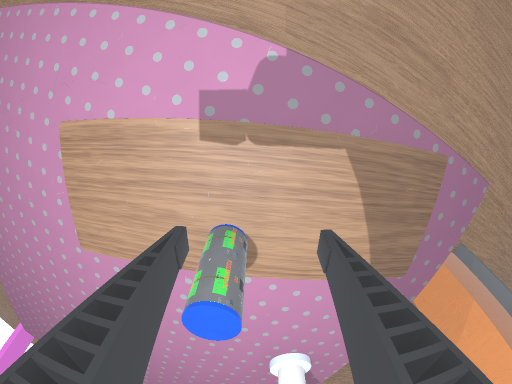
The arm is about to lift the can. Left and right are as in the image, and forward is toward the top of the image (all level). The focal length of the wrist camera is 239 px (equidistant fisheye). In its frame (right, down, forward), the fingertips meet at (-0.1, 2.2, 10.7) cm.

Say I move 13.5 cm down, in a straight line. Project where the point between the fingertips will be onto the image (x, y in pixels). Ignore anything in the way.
(255, 164)

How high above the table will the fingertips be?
3.4 cm

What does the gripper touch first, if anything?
Nothing

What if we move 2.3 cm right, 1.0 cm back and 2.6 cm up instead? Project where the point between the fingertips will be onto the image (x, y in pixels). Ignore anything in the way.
(311, 295)

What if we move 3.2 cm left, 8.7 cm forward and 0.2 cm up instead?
(168, 38)
